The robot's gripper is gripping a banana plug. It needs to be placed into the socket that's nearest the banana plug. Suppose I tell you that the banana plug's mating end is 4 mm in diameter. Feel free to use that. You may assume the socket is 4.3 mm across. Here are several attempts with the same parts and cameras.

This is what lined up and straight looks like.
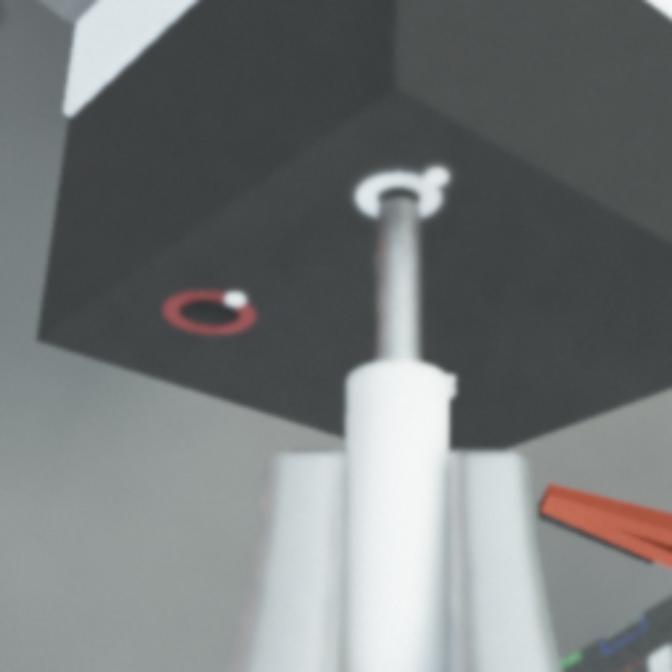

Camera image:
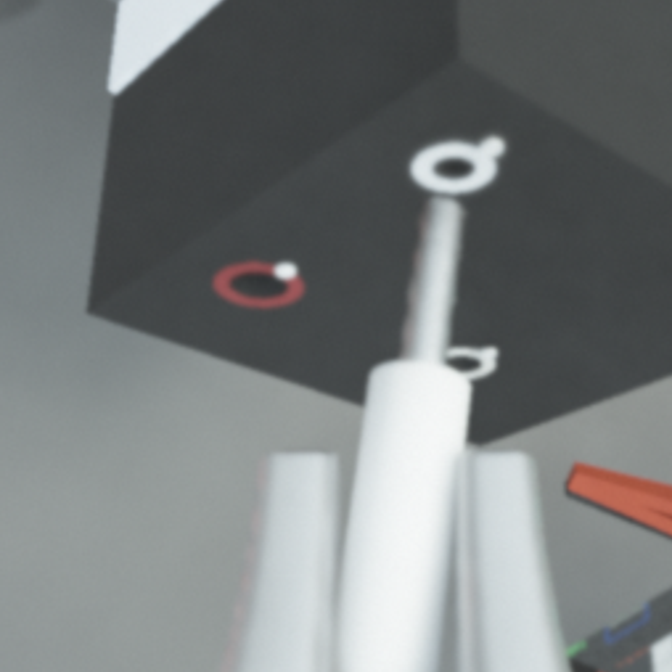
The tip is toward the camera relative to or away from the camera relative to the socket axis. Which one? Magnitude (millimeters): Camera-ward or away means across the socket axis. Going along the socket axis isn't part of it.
Toward, 0.9 mm
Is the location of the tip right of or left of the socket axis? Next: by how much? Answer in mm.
Left, 1.1 mm
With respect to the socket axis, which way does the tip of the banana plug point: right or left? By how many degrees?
Right, 7°
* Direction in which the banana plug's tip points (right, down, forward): [0.12, -0.90, 0.41]

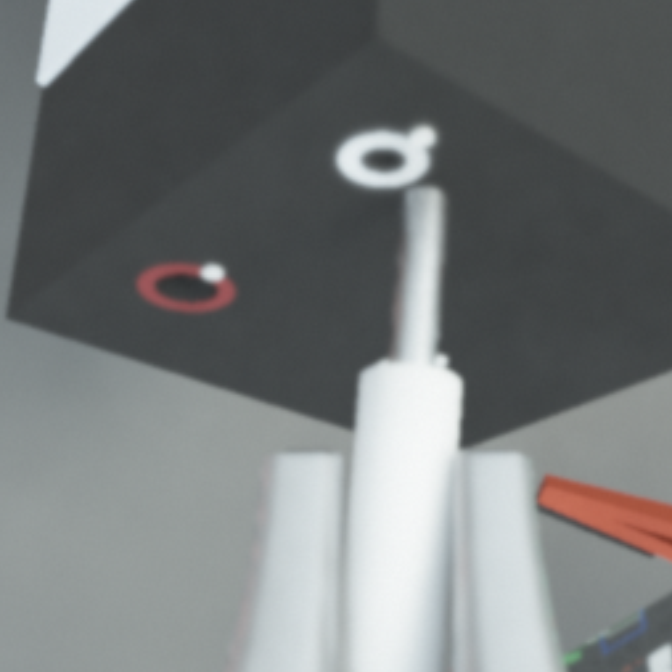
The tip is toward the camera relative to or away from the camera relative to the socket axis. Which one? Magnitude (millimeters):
Away, 4.4 mm
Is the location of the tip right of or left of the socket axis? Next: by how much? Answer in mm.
Right, 3.7 mm
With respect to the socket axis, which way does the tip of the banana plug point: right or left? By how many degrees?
Right, 4°
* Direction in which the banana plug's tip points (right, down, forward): [0.07, -0.94, 0.32]

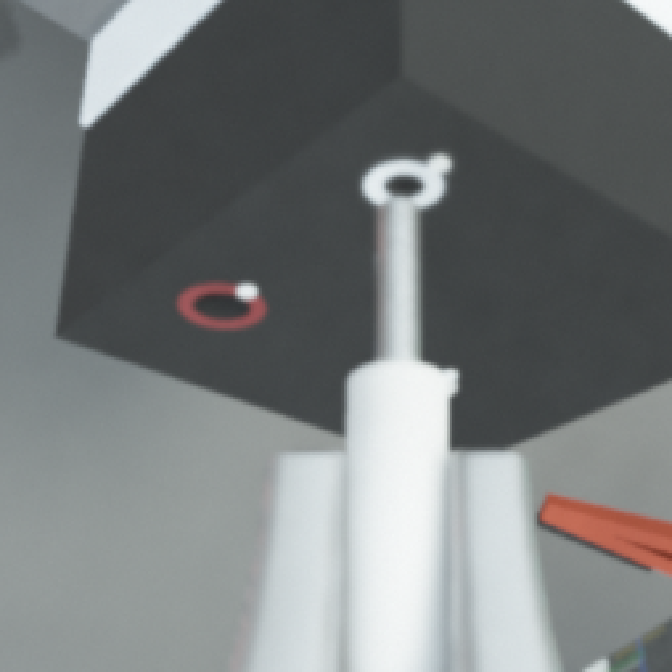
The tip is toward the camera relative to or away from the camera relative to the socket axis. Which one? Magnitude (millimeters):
Toward, 4.7 mm
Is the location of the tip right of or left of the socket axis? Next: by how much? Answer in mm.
Left, 0.5 mm
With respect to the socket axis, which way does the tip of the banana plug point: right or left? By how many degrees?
0°
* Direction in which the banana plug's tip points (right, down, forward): [0.00, -0.91, 0.42]

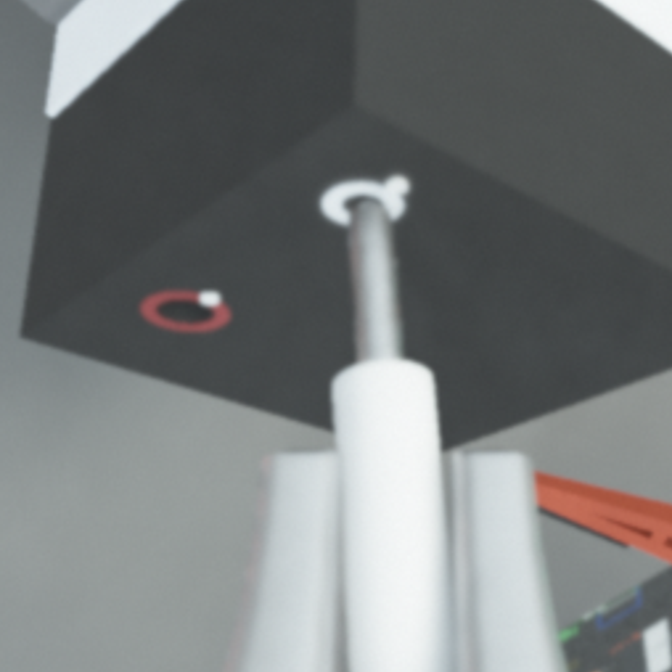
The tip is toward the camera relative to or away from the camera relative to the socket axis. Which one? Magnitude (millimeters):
Toward, 3.3 mm
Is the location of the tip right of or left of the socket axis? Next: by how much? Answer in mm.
Right, 0.6 mm
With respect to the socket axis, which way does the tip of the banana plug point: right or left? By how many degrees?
Left, 5°
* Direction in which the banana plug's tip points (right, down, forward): [-0.08, -0.89, 0.45]

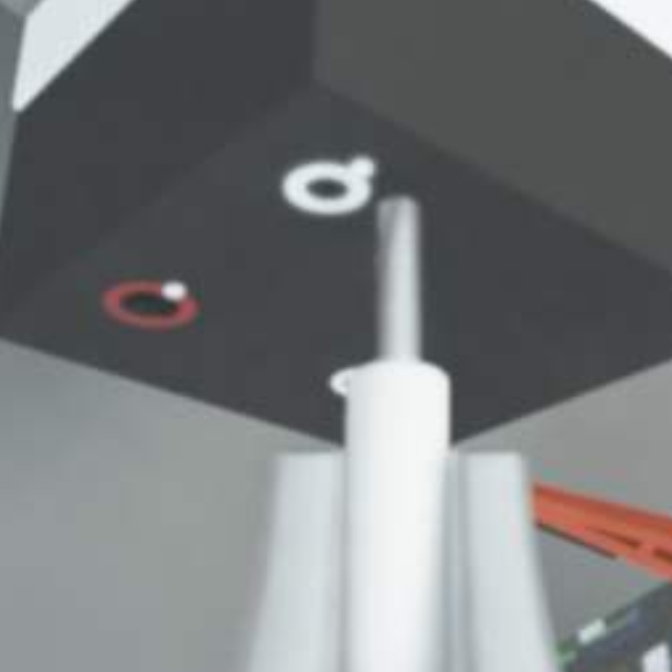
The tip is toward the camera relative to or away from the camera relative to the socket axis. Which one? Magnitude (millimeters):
Toward, 0.6 mm
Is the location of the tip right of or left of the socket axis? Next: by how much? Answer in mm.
Right, 6.7 mm
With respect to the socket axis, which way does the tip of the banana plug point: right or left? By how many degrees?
0°
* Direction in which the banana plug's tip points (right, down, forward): [0.00, -0.91, 0.42]

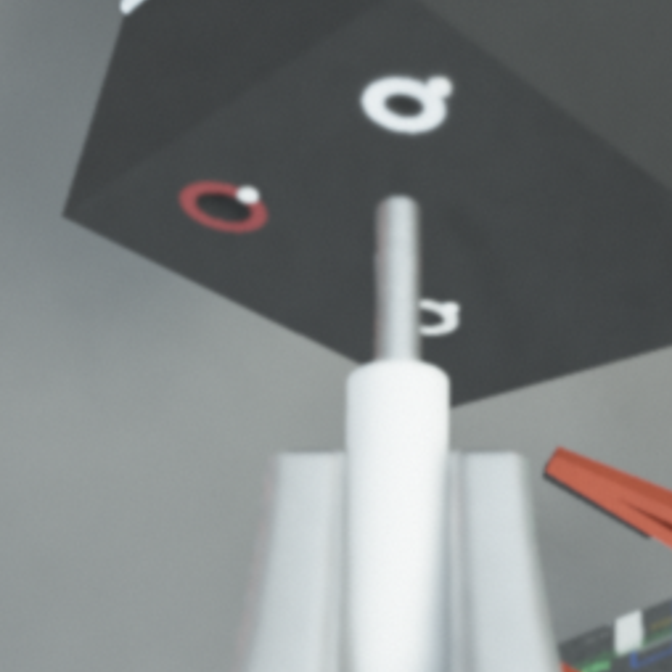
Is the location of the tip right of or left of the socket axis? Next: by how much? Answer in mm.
Right, 1.2 mm
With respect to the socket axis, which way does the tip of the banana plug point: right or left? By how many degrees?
Left, 8°
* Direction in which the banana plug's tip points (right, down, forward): [0.00, -0.91, 0.42]

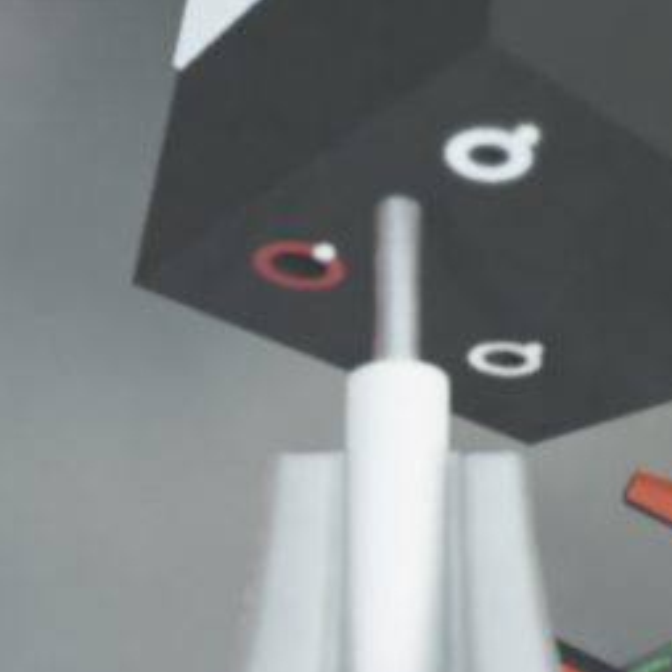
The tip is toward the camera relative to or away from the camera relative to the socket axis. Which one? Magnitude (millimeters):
Away, 2.1 mm
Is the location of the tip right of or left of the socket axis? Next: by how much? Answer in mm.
Left, 7.8 mm
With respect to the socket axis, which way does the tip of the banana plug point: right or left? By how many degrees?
Left, 5°
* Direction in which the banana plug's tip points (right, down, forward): [0.00, -0.91, 0.42]
